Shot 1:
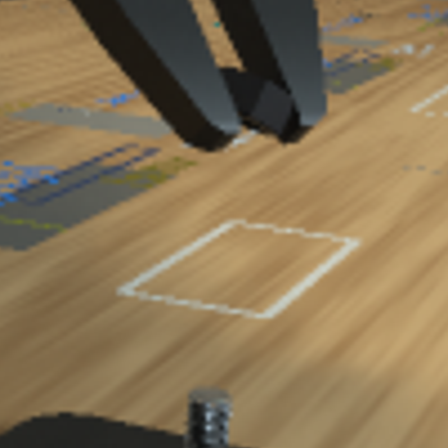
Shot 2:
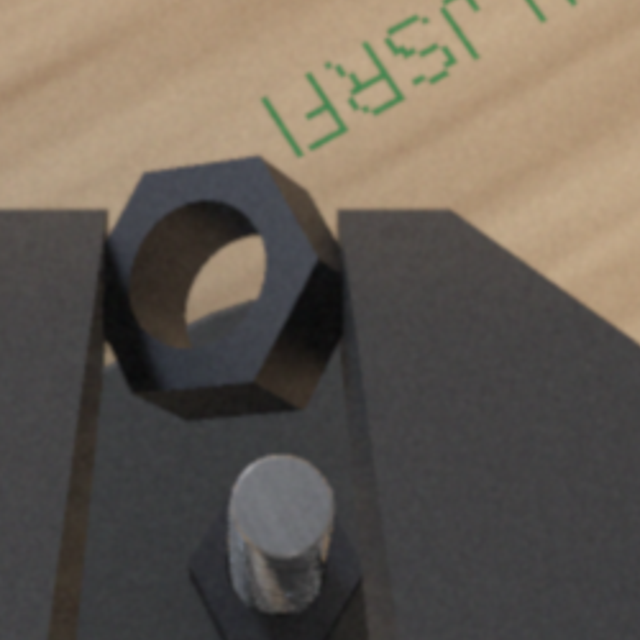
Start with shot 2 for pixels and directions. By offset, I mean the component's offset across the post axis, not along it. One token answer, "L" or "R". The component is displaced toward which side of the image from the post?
L
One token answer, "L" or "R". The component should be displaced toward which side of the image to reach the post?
R
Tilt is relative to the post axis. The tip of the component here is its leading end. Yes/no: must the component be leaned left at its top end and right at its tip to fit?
no
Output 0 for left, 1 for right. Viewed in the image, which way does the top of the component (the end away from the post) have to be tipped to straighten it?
1
